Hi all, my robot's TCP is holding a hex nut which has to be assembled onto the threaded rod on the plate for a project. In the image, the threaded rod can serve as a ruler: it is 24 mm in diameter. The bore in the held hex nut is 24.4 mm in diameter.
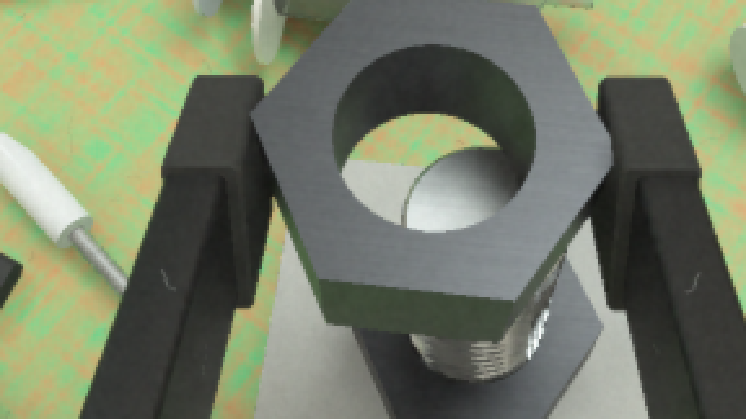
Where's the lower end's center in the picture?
(428, 195)
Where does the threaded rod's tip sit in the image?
(485, 219)
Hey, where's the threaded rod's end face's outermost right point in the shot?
(564, 224)
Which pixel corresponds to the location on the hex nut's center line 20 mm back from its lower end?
(434, 135)
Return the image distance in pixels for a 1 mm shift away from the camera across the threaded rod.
6.8
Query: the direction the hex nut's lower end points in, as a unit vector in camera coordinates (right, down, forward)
[-0.03, 0.44, 0.90]
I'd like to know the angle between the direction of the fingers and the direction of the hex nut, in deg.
56°
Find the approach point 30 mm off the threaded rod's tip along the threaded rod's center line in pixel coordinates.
(497, 124)
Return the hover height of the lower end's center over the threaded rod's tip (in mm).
4 mm
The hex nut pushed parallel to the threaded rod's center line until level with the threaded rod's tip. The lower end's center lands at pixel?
(428, 205)
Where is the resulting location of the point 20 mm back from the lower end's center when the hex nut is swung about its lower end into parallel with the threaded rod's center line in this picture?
(428, 131)
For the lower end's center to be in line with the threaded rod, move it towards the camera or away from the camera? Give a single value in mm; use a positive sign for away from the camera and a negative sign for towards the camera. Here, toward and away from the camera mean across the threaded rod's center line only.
-2
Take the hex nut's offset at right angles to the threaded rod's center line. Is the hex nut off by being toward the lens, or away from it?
Away from the lens, 2 mm.
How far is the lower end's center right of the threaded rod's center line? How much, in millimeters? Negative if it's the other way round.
-8
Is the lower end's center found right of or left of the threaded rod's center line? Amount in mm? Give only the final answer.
Left, 8 mm
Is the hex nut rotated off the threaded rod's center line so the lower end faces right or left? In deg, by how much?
Left, 2°
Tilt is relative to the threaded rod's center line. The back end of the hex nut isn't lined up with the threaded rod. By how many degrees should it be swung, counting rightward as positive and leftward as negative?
-2°
